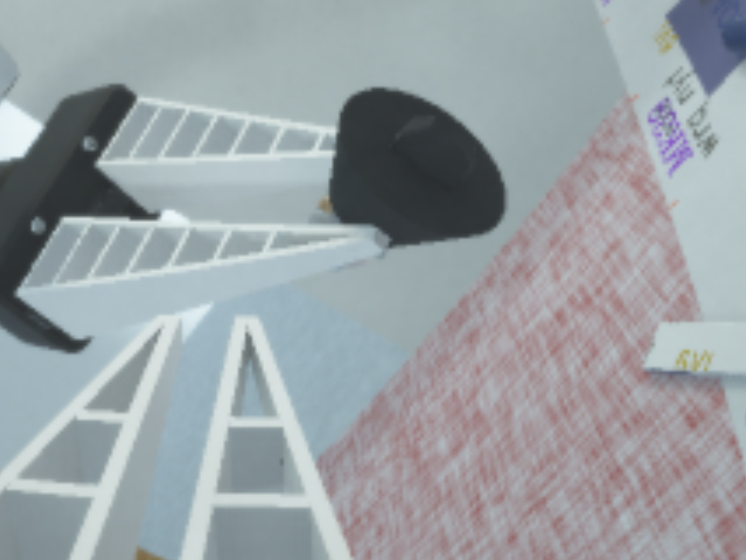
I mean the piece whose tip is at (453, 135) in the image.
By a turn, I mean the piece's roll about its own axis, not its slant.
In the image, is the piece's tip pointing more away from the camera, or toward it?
Toward
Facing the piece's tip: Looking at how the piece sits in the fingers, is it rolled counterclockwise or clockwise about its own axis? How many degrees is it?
8° clockwise
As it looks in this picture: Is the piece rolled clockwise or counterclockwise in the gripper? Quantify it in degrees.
8° clockwise
